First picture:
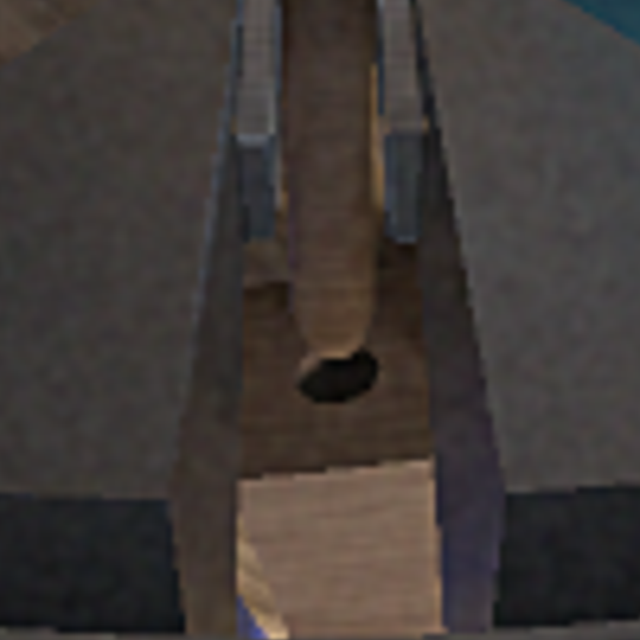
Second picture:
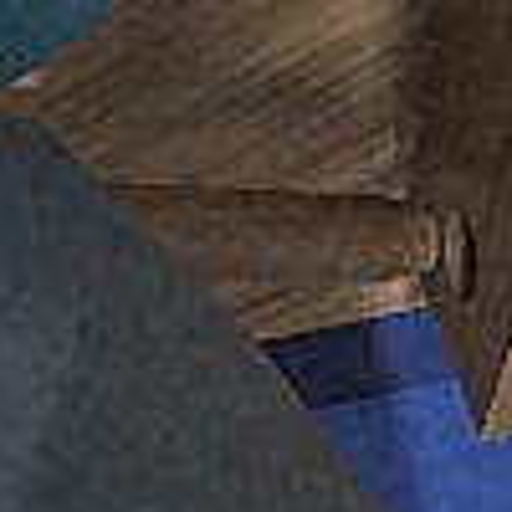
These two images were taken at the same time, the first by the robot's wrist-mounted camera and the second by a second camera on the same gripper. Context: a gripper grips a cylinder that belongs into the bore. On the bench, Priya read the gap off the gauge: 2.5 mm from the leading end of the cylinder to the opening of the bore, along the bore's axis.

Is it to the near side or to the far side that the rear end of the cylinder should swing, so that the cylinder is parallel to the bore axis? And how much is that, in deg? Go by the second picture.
7 degrees to the far side
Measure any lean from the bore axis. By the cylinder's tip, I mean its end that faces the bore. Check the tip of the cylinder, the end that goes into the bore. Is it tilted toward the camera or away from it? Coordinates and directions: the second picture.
Away from it
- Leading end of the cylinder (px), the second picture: x=425, y=240
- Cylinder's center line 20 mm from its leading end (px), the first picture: x=330, y=178
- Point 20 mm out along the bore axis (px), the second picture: x=226, y=282
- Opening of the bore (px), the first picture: x=337, y=373
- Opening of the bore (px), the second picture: x=460, y=256
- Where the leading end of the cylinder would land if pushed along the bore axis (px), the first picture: x=338, y=357
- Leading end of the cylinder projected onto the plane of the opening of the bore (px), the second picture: x=453, y=237
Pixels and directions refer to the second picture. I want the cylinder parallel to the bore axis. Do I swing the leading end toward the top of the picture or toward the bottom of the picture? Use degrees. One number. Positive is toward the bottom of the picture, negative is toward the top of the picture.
-7
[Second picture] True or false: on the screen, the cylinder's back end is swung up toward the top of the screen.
True
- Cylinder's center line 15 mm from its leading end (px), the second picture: x=256, y=235
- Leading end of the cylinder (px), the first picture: x=333, y=339
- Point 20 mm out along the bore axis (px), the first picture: x=294, y=220
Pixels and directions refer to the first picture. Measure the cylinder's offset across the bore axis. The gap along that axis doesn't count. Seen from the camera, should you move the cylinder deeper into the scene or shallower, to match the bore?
Shallower
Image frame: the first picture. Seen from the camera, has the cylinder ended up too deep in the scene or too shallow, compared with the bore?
Too deep
